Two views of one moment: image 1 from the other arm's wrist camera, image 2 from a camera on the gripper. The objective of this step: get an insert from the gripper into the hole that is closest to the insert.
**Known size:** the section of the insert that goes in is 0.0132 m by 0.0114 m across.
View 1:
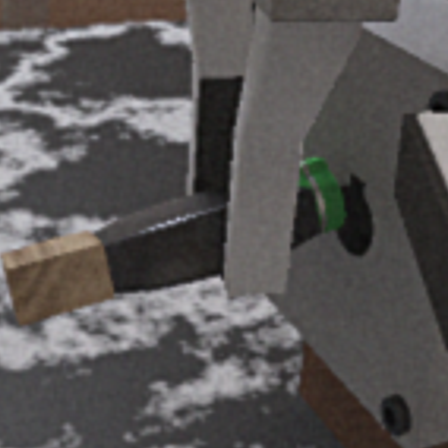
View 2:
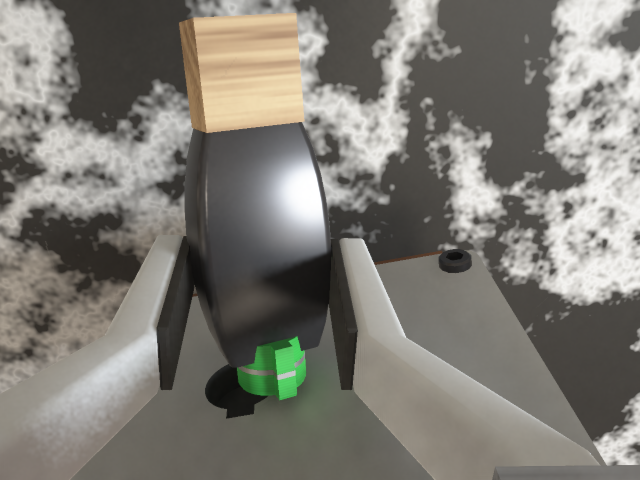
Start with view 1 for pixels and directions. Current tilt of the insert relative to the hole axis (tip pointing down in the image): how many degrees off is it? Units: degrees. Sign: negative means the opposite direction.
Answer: -6
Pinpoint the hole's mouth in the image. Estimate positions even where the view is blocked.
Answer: (352, 220)
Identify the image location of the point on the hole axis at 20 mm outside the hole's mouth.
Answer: (252, 238)
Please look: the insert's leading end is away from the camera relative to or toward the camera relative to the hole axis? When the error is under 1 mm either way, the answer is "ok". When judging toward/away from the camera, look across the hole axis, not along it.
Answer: away
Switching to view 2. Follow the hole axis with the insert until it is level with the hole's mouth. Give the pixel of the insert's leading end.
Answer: (274, 384)
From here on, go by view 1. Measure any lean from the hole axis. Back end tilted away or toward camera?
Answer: away
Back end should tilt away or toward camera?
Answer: toward
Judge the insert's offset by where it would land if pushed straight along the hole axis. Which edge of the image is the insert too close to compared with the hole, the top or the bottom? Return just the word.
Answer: top
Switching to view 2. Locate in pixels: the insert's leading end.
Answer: (272, 378)
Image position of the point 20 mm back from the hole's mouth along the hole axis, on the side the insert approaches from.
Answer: (215, 284)
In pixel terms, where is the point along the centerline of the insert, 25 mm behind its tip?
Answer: (258, 236)
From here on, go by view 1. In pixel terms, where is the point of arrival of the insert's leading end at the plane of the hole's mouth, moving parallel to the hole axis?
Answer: (337, 196)
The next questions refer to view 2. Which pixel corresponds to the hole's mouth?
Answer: (242, 382)
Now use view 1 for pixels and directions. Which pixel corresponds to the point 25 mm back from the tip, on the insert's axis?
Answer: (200, 234)
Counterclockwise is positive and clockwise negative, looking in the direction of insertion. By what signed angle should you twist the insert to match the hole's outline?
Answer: -21°
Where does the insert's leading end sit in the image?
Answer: (331, 197)
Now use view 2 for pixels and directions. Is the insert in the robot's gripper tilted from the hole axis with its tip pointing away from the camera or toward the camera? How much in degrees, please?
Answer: toward, 9 deg
